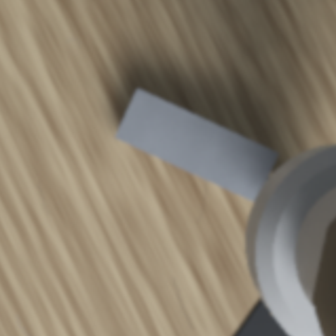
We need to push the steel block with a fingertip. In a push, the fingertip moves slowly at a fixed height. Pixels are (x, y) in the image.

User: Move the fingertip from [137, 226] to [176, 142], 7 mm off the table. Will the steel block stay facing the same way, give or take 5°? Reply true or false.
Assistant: false
